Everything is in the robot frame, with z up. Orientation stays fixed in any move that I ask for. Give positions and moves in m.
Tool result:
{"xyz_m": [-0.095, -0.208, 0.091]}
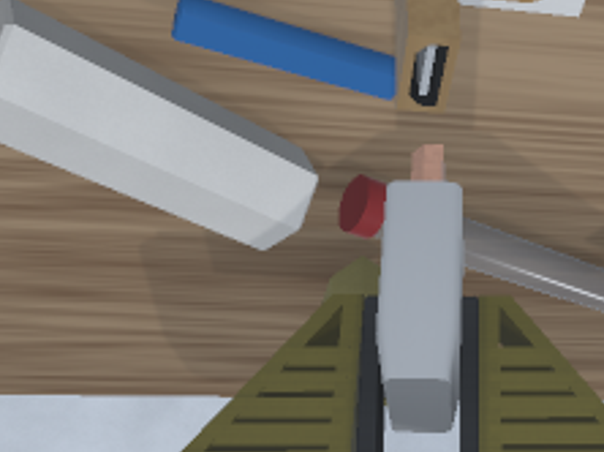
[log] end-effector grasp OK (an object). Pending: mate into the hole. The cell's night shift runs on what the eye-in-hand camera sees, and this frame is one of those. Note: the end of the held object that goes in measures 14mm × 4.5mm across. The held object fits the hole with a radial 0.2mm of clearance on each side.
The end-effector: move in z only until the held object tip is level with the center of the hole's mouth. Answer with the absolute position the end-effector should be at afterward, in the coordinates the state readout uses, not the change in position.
[-0.095, -0.208, 0.072]
